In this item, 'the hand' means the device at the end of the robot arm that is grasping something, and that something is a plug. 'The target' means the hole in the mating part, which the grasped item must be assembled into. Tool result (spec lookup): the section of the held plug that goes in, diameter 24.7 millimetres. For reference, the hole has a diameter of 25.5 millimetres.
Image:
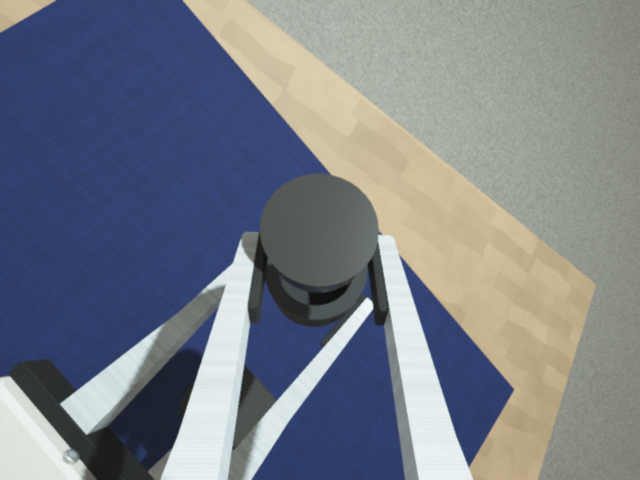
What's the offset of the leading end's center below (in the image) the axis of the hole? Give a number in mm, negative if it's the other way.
2
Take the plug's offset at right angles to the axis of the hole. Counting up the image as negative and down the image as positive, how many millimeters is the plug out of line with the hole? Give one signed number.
+2 mm
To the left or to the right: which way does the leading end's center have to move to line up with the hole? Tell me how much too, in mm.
0 mm
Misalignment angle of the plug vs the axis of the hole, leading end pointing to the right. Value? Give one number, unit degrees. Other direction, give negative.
0
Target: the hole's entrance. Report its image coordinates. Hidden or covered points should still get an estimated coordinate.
[316, 266]
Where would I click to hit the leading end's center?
[316, 255]
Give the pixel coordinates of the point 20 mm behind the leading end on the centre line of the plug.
[319, 233]
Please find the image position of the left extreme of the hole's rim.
[277, 266]
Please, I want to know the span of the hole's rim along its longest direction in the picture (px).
77 px
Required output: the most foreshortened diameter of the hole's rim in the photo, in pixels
74 px
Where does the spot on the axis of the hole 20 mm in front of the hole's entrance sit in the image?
[317, 250]
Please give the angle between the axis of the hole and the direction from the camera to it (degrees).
13 degrees
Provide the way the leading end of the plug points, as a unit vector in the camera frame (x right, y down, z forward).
[-0.04, 0.31, 0.95]
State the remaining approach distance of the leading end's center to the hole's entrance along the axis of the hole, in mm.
Unclear when looking along the axis: about 20 to 34 mm. A look from the side would settle it.
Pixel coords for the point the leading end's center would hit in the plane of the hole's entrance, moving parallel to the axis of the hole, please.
[314, 272]
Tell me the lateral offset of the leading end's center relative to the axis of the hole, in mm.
2 mm
